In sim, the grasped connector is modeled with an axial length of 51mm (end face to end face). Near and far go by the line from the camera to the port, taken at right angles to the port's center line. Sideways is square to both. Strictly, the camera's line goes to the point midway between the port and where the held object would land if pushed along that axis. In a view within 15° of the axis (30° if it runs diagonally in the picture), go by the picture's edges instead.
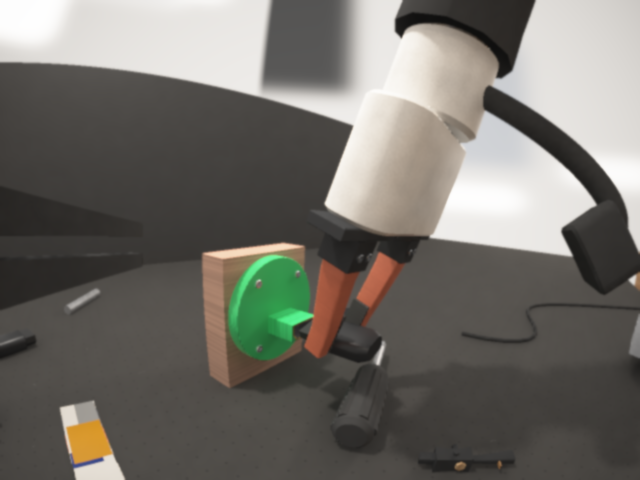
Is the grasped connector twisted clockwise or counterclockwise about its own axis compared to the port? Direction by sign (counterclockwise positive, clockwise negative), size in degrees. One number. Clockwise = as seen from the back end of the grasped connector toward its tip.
16
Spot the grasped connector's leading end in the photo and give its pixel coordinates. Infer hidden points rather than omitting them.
(310, 328)
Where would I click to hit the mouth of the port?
(304, 328)
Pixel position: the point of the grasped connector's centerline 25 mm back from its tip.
(339, 337)
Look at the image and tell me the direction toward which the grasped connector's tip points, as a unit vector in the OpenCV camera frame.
[-0.78, -0.08, 0.62]
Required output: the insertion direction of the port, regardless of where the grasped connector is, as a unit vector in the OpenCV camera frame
[-0.82, -0.10, 0.56]
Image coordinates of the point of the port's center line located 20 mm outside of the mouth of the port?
(328, 336)
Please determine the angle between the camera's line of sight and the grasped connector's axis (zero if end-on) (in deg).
54°
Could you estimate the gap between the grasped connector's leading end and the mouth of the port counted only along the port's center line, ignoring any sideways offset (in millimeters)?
5.1 mm
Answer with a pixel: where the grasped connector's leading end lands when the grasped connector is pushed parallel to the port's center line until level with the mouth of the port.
(304, 326)
